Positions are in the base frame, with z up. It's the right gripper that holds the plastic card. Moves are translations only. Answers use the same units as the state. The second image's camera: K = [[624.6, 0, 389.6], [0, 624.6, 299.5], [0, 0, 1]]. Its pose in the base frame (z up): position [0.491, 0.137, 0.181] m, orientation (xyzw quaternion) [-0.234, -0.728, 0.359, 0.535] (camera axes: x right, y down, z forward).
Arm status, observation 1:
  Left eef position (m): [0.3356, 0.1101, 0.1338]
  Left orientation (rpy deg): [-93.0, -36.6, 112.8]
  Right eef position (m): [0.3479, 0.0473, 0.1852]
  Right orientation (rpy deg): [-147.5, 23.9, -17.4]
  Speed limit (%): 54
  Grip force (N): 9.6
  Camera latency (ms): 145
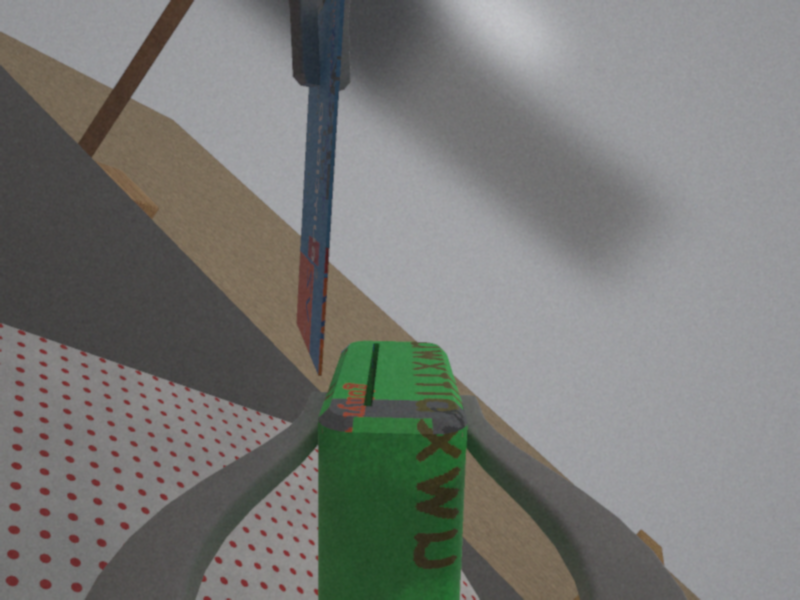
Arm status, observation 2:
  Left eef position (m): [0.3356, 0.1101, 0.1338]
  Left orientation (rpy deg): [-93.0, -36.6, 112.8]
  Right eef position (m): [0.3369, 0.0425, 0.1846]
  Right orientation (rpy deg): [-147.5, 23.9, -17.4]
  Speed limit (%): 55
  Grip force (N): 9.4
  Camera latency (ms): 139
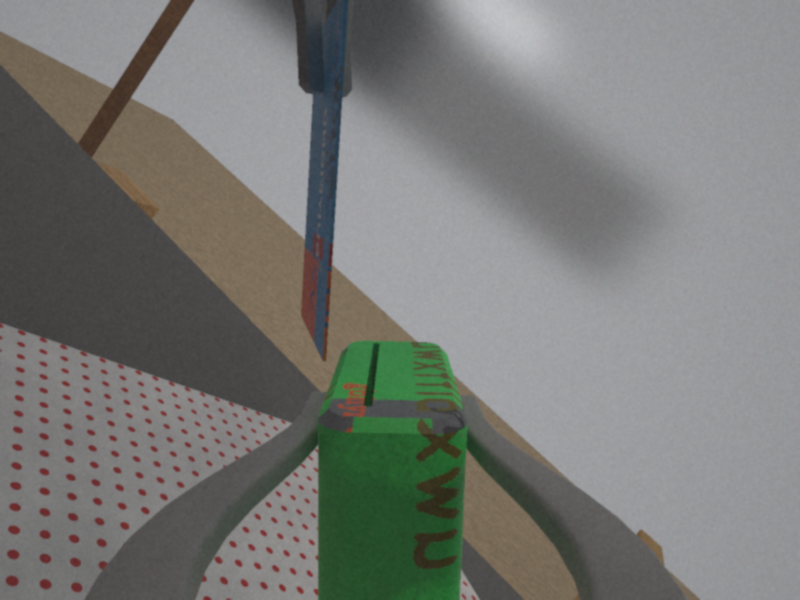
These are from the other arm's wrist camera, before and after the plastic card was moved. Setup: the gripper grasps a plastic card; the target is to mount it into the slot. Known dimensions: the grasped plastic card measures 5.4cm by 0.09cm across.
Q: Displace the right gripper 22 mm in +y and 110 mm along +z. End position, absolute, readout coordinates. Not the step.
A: [0.3369, 0.0645, 0.2946]
